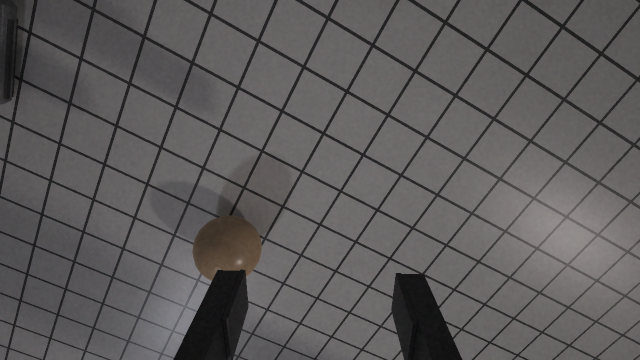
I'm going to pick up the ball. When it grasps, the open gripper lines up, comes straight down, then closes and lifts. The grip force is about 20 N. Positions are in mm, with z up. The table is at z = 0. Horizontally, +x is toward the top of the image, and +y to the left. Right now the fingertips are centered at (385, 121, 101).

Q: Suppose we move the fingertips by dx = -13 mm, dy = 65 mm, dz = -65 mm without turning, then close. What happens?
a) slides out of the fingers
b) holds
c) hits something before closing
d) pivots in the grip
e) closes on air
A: a

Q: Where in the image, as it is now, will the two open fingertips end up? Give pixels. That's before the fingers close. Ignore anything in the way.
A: (169, 234) and (267, 236)

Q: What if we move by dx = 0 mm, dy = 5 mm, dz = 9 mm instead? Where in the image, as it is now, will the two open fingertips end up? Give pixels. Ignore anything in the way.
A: (230, 303) and (385, 306)

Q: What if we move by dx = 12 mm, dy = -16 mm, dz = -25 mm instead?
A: (289, 232) and (417, 235)

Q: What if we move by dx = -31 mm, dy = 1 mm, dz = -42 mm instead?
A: (266, 282) and (373, 284)

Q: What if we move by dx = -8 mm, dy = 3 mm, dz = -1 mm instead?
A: (242, 302) and (384, 305)
